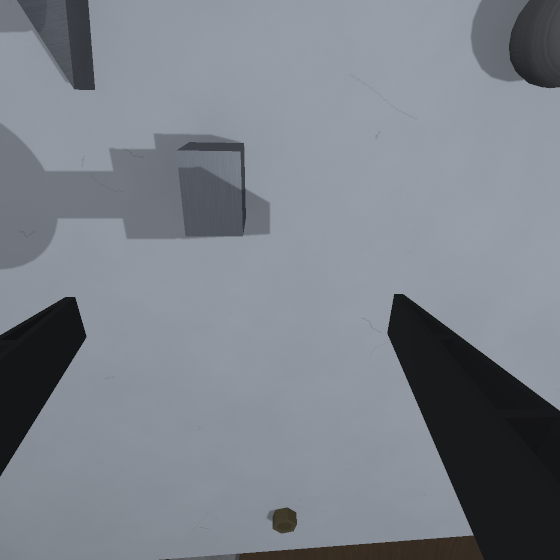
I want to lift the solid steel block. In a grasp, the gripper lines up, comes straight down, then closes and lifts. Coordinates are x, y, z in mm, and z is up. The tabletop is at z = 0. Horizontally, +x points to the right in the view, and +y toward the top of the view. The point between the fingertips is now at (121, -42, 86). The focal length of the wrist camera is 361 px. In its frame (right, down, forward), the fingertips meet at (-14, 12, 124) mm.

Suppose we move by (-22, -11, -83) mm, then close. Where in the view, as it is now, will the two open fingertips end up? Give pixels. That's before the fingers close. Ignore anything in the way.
(113, 252) and (303, 251)

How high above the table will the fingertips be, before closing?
3 mm

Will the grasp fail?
Yes
